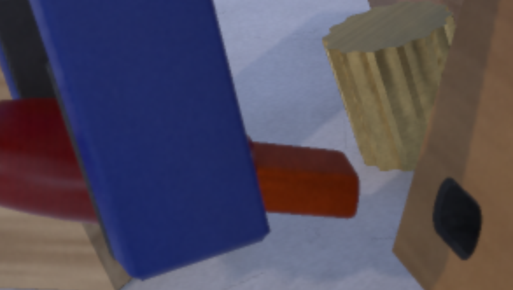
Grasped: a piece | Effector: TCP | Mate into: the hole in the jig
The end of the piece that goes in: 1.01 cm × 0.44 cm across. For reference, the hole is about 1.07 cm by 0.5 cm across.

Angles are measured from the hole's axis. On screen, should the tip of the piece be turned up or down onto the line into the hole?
down

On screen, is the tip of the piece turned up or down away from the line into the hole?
up

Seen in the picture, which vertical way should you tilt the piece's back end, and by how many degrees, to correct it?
Up, 5°

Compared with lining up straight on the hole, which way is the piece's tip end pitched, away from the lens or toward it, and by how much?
Toward the lens, 7°

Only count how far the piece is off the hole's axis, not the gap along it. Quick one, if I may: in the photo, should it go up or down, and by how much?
Down, 1 mm
